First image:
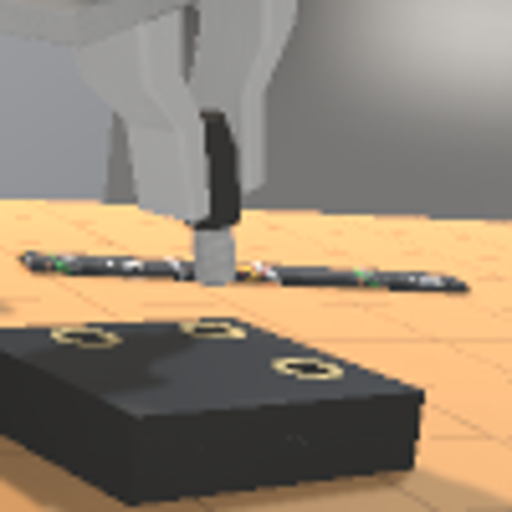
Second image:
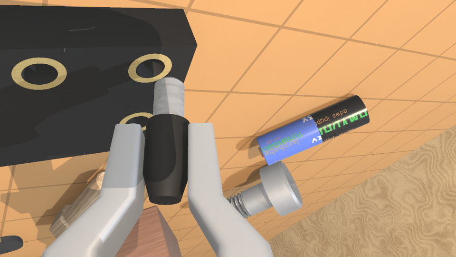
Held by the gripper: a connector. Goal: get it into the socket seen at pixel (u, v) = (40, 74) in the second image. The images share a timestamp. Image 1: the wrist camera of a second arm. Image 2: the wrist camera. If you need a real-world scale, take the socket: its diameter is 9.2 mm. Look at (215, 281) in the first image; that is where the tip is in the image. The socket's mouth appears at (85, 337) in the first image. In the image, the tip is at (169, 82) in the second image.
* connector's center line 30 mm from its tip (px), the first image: (206, 144)
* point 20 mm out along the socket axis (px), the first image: (94, 235)
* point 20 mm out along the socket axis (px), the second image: (48, 135)
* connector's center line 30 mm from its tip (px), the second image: (166, 179)
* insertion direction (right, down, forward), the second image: [-0.33, -0.84, 0.43]
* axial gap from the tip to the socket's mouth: 9 mm
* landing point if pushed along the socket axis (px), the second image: (161, 58)
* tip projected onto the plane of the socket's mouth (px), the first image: (211, 325)

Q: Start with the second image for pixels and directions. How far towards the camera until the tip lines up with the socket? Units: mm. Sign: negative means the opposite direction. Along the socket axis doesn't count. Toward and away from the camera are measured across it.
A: 3

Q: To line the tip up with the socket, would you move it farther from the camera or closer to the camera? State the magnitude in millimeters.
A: closer, 3 mm

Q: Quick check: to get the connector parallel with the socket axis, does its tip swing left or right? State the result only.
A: left

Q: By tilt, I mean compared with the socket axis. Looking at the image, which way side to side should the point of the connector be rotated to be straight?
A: Left

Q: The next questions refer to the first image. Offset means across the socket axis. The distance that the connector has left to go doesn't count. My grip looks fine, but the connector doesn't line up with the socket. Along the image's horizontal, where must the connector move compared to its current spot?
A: To the left of it.

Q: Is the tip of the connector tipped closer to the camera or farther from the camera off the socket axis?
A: farther

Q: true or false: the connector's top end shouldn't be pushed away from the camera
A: false
